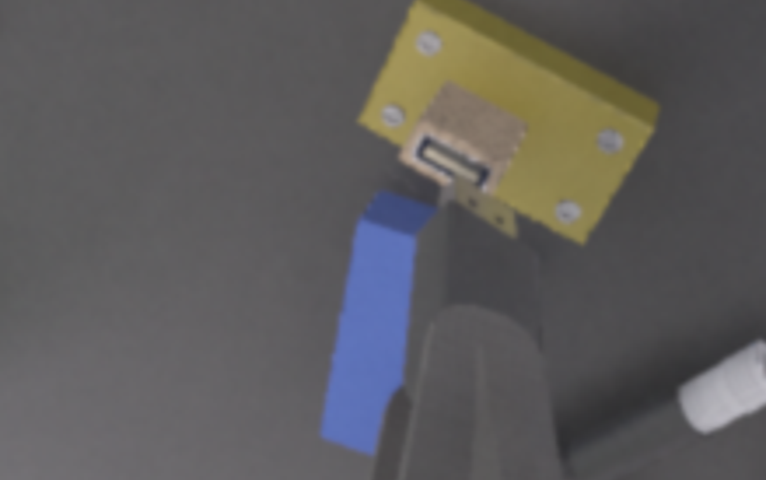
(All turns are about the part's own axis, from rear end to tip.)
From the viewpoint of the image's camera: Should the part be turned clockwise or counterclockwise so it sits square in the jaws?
counterclockwise
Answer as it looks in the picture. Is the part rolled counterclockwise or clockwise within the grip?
clockwise
